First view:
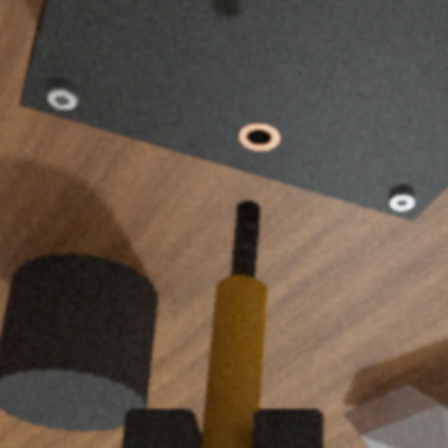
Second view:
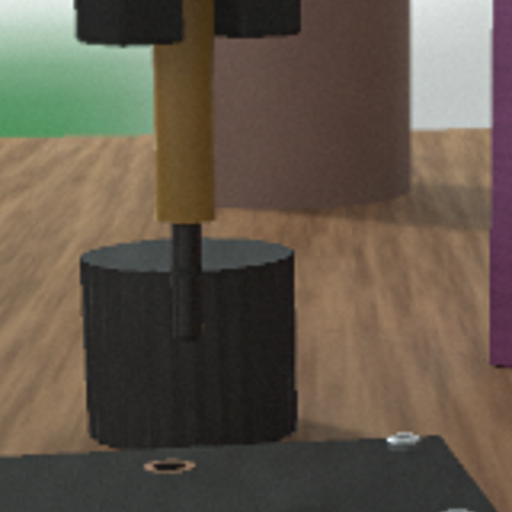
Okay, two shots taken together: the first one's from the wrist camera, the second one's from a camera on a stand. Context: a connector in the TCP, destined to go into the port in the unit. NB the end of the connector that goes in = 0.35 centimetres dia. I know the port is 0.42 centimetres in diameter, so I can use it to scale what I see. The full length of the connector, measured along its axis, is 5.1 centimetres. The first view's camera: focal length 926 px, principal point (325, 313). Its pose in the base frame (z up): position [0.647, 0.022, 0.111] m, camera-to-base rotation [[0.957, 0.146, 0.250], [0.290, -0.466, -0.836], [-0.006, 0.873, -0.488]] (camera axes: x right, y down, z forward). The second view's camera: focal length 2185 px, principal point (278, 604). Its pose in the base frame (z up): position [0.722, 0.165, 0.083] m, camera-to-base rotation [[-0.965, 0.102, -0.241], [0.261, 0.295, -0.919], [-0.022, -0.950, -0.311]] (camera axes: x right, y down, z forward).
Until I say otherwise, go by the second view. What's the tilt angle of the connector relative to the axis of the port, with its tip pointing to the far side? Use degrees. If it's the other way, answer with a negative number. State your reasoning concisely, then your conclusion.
If it were straight, the connector would be seen about 79° from end-on
It's seen about 79° from end-on
Its back end leans 79 - 79 = 0°
Final answer: 0

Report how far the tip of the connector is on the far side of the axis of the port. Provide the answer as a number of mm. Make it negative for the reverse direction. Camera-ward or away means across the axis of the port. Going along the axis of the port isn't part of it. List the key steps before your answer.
The second view: tip at (187, 339), port at (169, 466)
The first view: tip at (249, 204), port at (259, 137)
Let g be the gap along the axis, d the offset away from the second view's camera, and s the offset to the right in the second view
s ≈ 2.8 mm
In the second view it looks 14.9 mm out along the axis: 0.97 g + 0.25 d = 14.9
In the first view it looks -1.0 mm across the axis (right is positive): -0.4 d - 0.92 s = -1.0
Solving: g = 16.4 mm, d = -3.9 mm
Final answer: -3.9

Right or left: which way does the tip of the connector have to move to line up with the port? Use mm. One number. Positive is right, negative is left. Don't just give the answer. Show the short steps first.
Tip at (187, 339), port at (169, 466)
Gap along the axis ≈ 16.4 mm
Pushed straight in, it lands at (192, 473)
Its miss has a component of 23.0 px right
Scale that way ≈ 8.27 px/mm
Offset = 23.0 / 8.27 = 2.8 mm
Final answer: -2.8
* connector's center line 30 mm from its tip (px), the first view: (233, 397)
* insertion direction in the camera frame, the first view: [0.01, -0.87, 0.49]
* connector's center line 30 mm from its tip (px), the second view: (183, 77)
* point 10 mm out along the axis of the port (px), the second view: (166, 385)
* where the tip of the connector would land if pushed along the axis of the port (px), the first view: (253, 116)

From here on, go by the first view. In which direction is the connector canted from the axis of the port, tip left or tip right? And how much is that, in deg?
right, 1 degree
